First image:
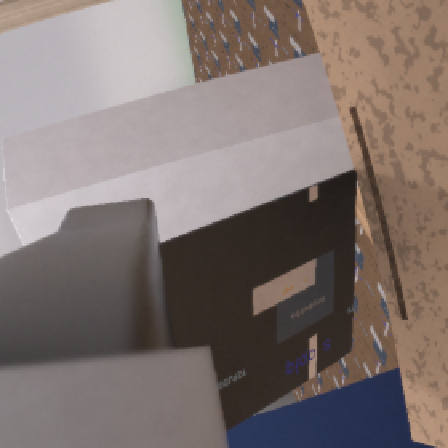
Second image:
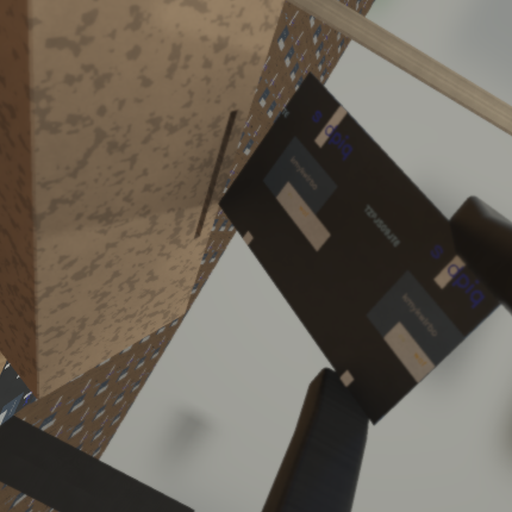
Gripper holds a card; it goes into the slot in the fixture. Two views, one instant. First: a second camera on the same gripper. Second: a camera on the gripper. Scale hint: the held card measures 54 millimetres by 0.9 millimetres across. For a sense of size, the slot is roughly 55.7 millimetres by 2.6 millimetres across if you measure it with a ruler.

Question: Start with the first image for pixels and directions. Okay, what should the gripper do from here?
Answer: Tilt the card's rear end 3.9° toward the top of the picture and 10.4° further from the camera, pivoting on its tip. Twist it 20.2° anticlockwise, as seen from its rear end. Move the card 9.6 mm toward the top of the picture and 16.7 mm nearer to the camera. Then guide it straight in.

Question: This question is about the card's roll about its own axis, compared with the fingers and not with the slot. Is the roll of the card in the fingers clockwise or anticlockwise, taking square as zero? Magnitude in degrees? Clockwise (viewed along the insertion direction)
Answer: 0.2° clockwise

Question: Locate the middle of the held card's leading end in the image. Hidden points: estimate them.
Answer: [354, 265]

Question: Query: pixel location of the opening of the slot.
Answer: [381, 215]

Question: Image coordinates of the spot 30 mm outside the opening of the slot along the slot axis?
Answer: [288, 249]

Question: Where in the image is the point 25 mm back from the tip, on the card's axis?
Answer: [294, 298]

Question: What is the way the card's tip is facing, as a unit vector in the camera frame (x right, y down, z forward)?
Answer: [0.82, -0.29, 0.50]

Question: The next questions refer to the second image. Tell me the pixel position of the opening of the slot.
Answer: [213, 181]

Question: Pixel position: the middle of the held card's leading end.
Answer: [261, 141]

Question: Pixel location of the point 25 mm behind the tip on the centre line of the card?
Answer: [305, 196]

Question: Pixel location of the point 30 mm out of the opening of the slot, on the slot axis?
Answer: [278, 247]

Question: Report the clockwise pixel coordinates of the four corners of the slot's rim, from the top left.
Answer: [230, 111], [238, 109], [199, 236], [193, 239]

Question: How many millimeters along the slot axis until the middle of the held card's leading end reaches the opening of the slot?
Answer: 1.2 mm

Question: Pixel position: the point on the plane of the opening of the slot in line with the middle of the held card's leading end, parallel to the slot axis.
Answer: [259, 138]

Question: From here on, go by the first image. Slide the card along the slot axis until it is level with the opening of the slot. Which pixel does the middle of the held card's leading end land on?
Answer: [357, 264]
